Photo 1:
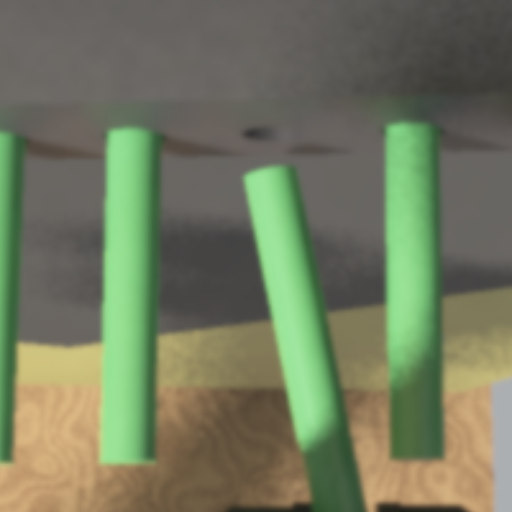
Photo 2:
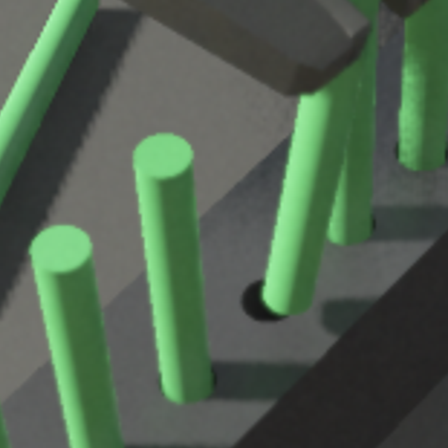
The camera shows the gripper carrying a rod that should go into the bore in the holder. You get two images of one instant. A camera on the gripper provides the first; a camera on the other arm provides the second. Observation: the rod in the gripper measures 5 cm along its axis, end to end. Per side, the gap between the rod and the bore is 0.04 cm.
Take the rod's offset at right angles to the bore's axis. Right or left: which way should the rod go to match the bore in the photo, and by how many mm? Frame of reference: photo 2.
Left, 2 mm
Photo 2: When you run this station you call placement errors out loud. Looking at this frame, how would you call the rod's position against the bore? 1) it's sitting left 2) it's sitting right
2
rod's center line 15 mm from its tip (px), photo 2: (315, 163)
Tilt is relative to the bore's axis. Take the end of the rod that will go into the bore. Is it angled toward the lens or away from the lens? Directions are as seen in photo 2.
Toward the lens
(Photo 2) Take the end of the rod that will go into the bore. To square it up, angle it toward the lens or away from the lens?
Away from the lens
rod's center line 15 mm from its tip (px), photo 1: (306, 343)
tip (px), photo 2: (288, 297)
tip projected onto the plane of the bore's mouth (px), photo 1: (270, 141)
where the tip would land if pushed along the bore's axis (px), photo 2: (288, 317)
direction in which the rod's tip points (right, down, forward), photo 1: [-0.21, -0.97, 0.16]
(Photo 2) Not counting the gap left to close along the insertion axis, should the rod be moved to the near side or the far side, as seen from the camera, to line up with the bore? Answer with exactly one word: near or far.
far
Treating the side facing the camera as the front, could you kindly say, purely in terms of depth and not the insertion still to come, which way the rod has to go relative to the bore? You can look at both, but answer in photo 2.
Toward the back
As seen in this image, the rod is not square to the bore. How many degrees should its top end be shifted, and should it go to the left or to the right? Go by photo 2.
10 degrees, to the left
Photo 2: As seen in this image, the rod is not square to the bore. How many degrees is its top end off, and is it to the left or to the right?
10 degrees, to the right
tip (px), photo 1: (270, 172)
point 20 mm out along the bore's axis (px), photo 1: (272, 370)
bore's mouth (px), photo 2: (269, 300)
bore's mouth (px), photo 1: (273, 134)
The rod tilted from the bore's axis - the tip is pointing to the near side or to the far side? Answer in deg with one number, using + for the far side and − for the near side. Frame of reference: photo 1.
-3
